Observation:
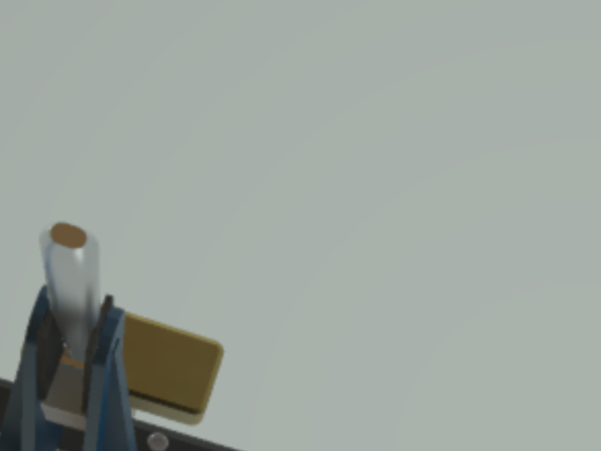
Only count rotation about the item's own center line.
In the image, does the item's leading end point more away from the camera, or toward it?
Toward
